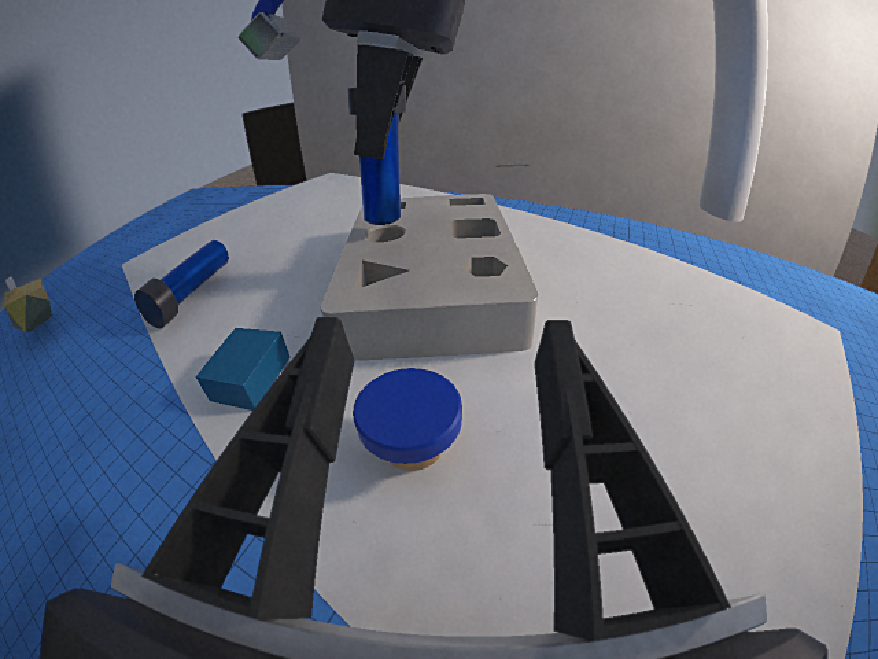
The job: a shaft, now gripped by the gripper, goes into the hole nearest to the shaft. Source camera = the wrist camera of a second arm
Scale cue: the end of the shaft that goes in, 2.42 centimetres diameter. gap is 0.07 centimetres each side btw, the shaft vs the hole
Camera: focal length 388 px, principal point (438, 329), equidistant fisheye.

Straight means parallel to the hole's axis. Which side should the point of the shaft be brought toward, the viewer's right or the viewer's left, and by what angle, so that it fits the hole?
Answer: The viewer's right, 3.7°
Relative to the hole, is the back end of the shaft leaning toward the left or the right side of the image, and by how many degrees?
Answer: Toward the right side, 3.7 degrees
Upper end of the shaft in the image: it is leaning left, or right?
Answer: right
